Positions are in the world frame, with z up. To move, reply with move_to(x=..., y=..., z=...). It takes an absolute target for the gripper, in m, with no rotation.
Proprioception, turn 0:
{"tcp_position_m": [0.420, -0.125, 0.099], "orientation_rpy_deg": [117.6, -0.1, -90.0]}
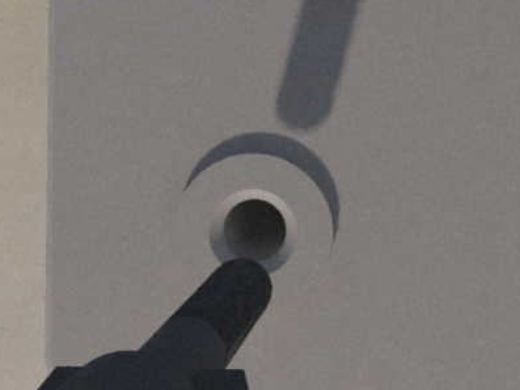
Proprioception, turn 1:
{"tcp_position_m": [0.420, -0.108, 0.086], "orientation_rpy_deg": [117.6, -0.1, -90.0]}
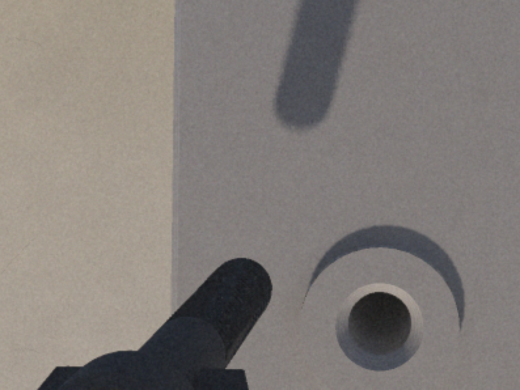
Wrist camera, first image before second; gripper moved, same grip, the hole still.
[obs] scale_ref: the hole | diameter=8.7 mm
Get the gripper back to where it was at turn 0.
move_to(x=0.420, y=-0.125, z=0.099)

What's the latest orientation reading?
[117.6, -0.1, -90.0]
